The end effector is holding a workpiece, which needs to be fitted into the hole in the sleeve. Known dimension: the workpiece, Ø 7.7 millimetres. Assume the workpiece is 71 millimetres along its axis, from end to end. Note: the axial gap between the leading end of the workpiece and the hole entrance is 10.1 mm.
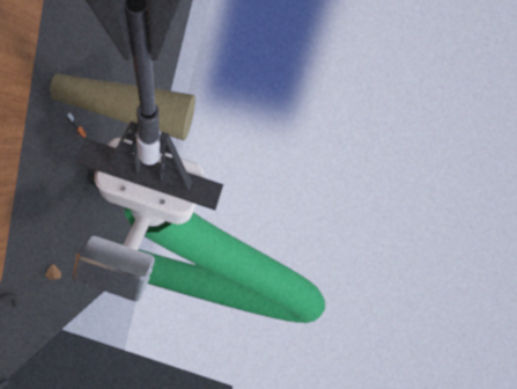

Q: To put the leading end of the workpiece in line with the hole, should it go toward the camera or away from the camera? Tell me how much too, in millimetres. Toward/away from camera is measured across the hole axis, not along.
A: away, 4 mm
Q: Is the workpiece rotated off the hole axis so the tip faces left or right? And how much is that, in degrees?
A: right, 2 degrees
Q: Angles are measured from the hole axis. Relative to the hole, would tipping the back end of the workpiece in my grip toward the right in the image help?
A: Yes
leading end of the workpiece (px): (147, 108)
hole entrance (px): (147, 111)
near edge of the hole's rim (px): (148, 119)
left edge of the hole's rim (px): (139, 111)
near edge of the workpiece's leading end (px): (148, 115)
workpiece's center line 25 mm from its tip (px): (144, 81)
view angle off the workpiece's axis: 27 degrees
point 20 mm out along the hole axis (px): (147, 91)
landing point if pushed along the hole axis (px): (148, 117)
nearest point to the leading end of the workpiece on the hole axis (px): (147, 101)
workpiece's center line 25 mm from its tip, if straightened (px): (147, 80)
